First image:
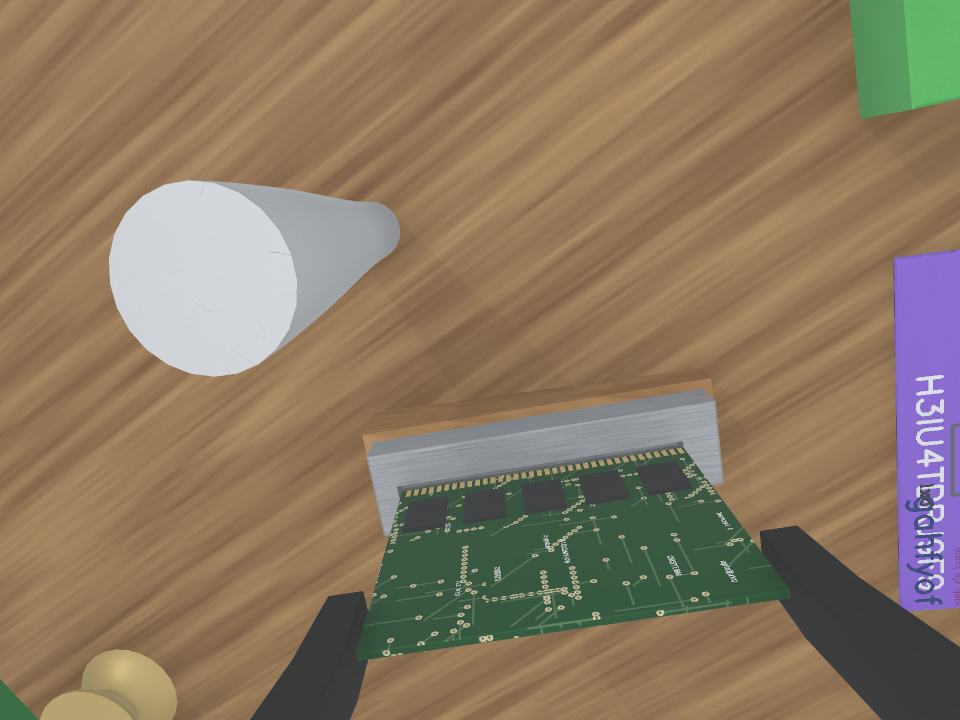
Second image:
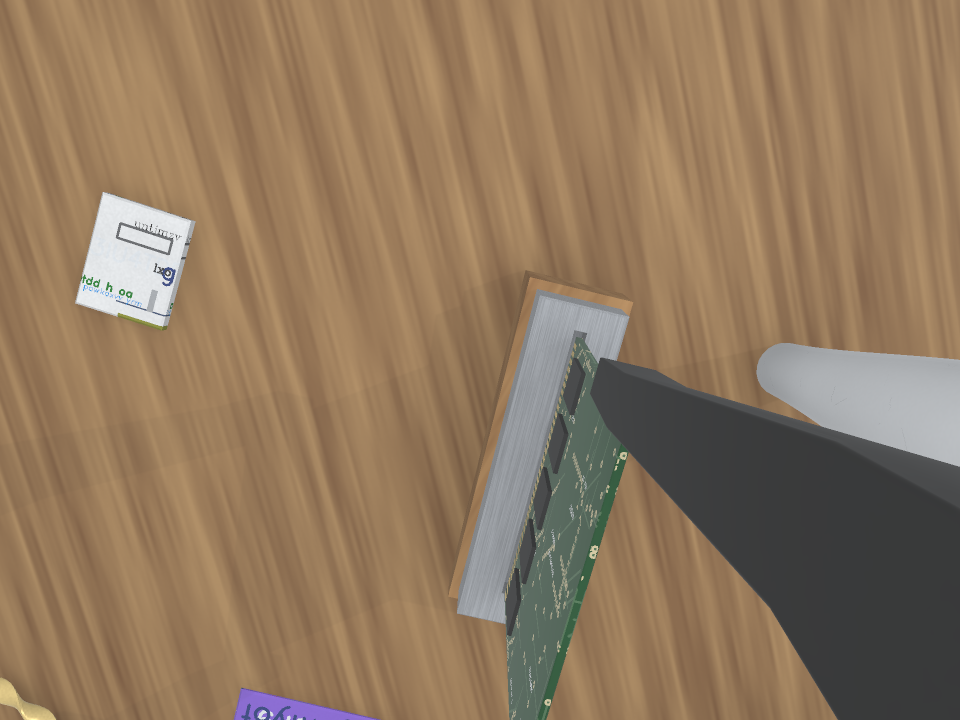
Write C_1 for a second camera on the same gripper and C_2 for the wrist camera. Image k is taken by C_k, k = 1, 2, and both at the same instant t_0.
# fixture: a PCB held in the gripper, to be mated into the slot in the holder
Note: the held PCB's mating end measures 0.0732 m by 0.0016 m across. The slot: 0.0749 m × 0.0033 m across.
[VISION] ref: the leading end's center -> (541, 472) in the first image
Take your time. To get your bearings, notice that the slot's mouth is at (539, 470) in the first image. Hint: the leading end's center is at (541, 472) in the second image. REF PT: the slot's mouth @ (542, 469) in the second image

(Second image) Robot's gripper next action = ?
It's lined up and straight, so guide it straight in.
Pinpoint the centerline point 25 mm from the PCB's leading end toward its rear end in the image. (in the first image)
(549, 515)
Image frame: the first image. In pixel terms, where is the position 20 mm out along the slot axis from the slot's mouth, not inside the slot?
(545, 503)
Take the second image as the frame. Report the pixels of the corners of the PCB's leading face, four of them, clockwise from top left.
(574, 342), (580, 344), (511, 591), (505, 589)
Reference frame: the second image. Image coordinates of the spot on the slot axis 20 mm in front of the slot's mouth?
(548, 502)
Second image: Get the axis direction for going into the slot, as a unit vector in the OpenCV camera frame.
[0.01, -0.24, 0.97]
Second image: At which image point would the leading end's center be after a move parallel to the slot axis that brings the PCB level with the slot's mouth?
(541, 470)
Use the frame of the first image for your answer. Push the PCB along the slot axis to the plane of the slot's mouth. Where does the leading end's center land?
(541, 470)
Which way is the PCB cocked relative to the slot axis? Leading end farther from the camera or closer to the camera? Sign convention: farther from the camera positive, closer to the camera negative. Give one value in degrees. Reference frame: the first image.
0
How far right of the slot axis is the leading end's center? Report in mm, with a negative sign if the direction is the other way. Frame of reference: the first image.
0
